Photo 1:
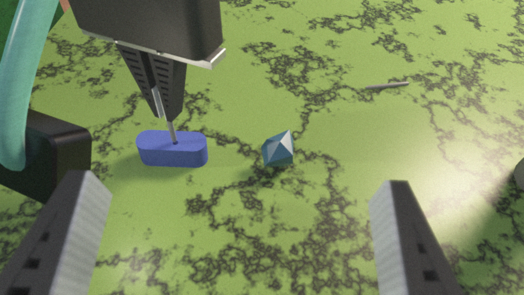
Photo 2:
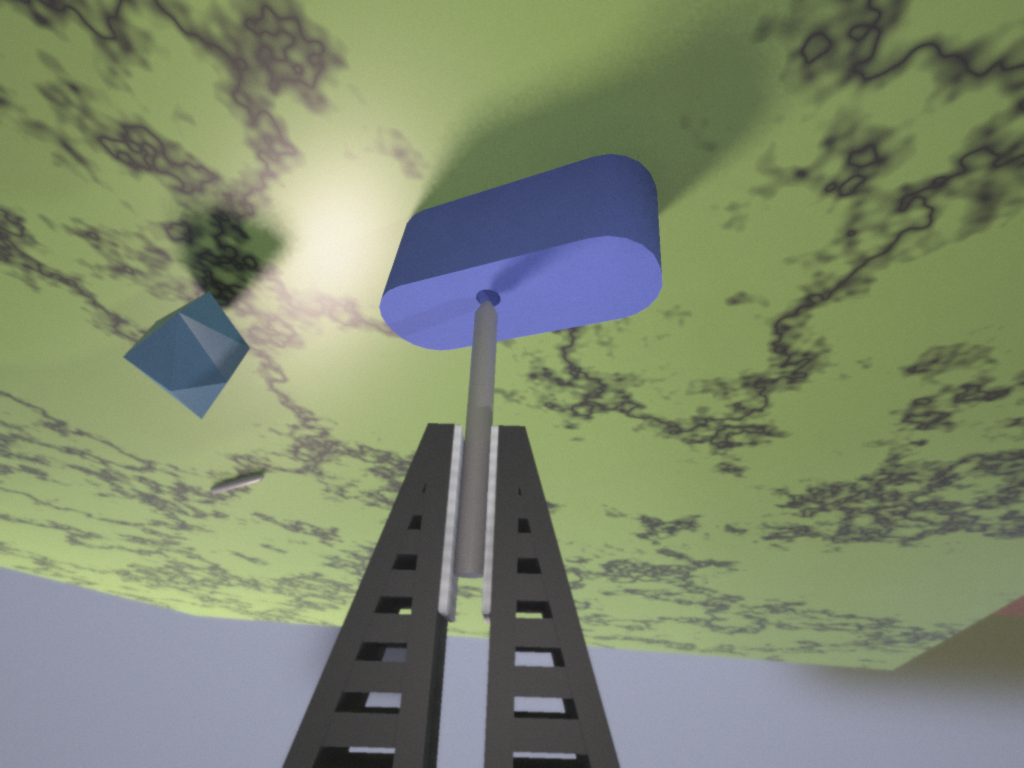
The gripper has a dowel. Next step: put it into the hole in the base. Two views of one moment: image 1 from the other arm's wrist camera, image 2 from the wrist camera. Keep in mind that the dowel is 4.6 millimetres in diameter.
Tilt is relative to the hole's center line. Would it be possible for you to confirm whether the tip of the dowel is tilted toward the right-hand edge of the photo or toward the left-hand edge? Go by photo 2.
It is tilted toward the left-hand edge.
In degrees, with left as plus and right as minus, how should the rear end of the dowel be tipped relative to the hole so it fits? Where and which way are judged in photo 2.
+6°
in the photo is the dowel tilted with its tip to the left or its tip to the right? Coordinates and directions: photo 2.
left
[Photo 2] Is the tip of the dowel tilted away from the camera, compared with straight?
No
